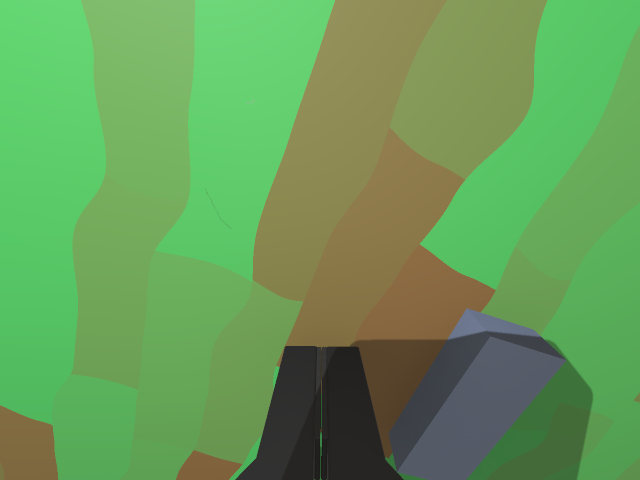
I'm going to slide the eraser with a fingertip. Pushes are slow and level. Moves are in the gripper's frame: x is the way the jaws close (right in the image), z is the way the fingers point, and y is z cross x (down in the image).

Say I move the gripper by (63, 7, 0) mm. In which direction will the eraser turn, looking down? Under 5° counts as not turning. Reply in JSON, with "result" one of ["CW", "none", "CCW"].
{"result": "CW"}

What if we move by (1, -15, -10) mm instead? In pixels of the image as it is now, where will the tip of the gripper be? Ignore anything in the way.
(324, 354)

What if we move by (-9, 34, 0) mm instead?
(295, 433)

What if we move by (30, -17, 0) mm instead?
(427, 325)
